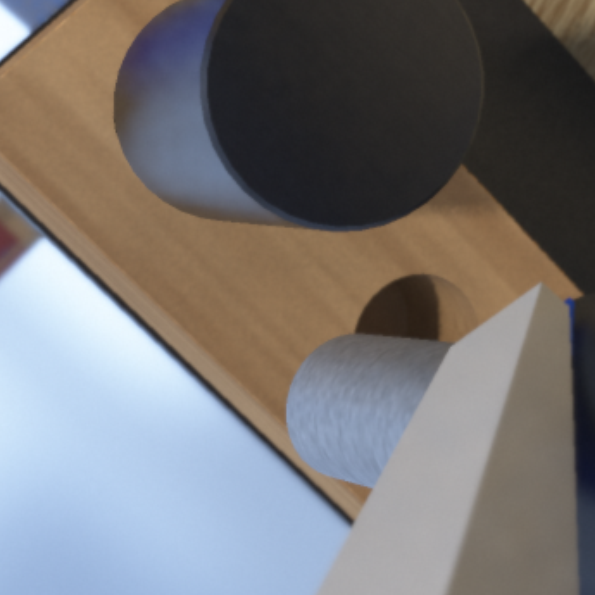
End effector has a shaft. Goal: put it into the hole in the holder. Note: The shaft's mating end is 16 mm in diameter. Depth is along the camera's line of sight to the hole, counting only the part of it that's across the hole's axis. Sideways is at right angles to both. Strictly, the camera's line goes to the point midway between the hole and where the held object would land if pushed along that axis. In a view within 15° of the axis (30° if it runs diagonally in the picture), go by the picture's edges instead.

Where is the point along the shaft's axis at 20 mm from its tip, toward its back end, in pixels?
[427, 418]
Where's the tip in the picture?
[343, 403]
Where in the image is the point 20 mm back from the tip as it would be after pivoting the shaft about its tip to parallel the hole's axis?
[404, 428]
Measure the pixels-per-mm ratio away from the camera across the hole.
6.6
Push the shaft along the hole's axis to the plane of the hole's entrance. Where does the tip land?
[276, 375]
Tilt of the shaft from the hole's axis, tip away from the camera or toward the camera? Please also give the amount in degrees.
Toward, 6 degrees
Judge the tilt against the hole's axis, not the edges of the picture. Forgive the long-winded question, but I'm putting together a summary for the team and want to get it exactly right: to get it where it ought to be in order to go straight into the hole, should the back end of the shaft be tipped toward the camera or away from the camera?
Toward
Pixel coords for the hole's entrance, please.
[417, 343]
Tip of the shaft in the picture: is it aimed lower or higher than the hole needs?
lower
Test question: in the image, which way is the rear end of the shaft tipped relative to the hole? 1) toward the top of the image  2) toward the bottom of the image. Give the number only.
1
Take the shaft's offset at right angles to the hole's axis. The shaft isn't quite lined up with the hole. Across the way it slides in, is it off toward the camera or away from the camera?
toward
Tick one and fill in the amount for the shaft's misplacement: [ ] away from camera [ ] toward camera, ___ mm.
Toward camera, 18 mm
